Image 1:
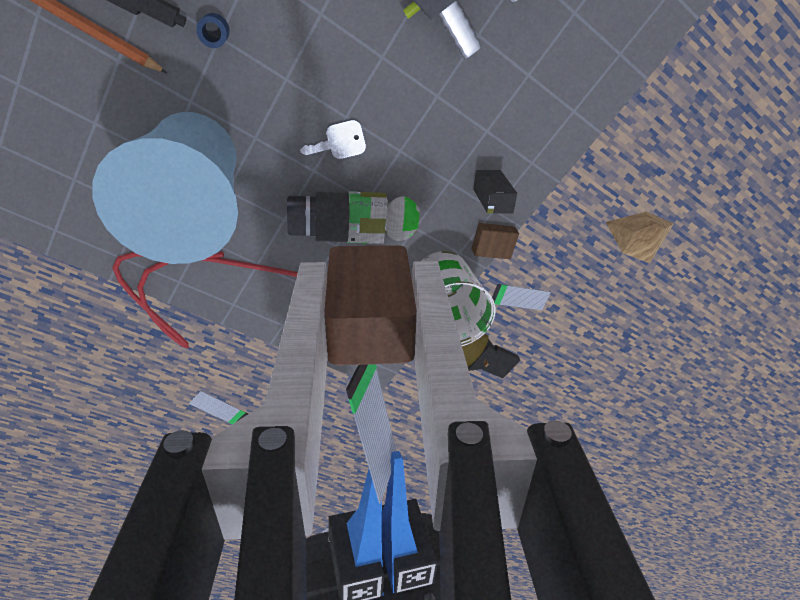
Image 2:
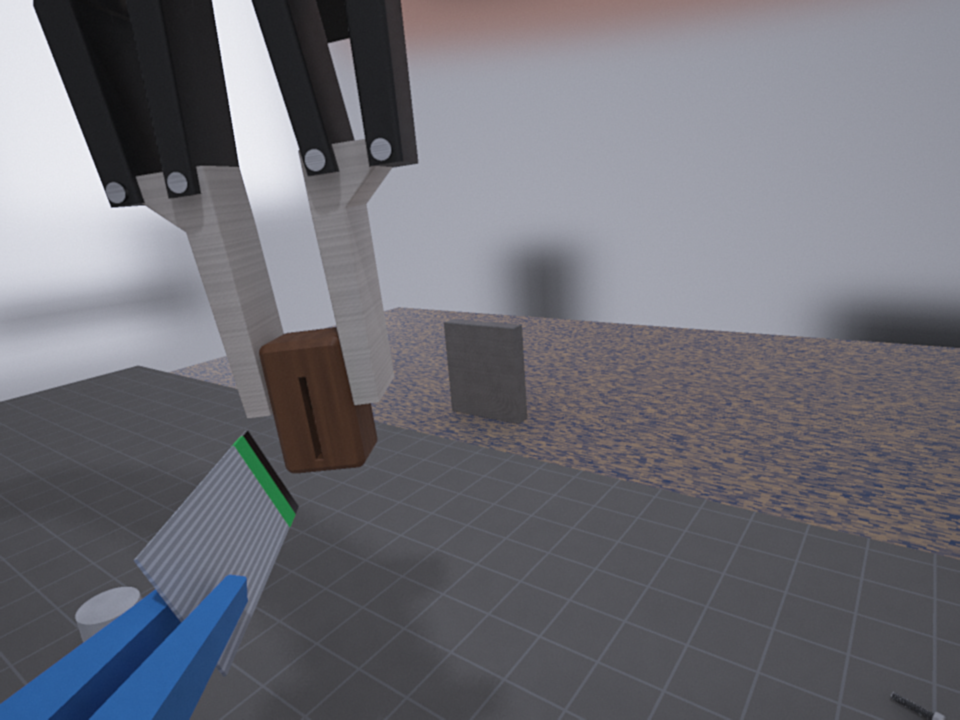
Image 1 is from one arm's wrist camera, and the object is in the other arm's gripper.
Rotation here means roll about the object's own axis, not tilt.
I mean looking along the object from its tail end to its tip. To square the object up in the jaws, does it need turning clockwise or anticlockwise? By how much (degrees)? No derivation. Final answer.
Clockwise, 31.8°
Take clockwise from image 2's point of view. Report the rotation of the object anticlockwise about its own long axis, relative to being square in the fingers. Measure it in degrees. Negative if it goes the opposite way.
31.8
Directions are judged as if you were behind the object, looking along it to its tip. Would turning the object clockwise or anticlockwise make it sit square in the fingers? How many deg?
Clockwise, 31.8°
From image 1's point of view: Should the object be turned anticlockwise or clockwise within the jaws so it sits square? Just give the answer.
Anticlockwise
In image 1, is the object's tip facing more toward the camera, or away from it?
Toward
